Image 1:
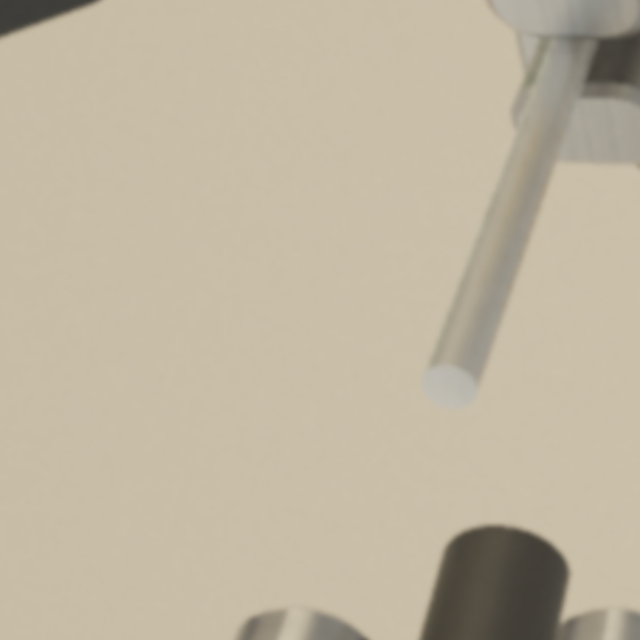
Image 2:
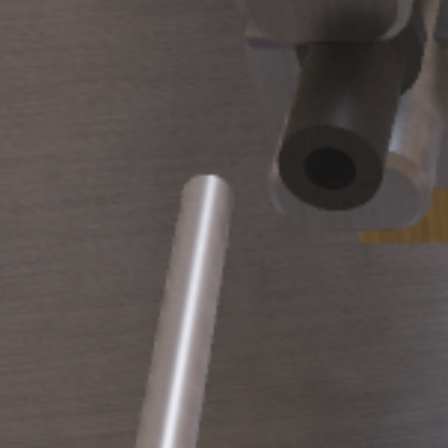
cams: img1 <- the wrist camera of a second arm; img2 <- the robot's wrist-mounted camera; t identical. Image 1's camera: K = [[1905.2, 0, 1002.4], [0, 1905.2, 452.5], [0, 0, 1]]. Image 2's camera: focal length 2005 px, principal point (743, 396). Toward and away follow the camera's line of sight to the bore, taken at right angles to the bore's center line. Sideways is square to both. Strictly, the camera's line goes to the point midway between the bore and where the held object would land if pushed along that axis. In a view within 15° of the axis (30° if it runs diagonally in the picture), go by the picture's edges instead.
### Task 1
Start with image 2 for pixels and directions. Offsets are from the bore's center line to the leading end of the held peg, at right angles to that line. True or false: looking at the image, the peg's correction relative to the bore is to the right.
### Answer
True
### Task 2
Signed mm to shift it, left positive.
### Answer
-9.6 mm
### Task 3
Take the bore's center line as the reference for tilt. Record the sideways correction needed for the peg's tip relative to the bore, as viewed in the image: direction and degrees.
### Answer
Right, 5°
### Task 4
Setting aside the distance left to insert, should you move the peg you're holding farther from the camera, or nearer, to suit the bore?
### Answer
Farther
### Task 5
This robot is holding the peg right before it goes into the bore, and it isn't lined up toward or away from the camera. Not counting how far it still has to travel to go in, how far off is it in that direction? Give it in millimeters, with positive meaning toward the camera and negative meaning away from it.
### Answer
+1.7 mm
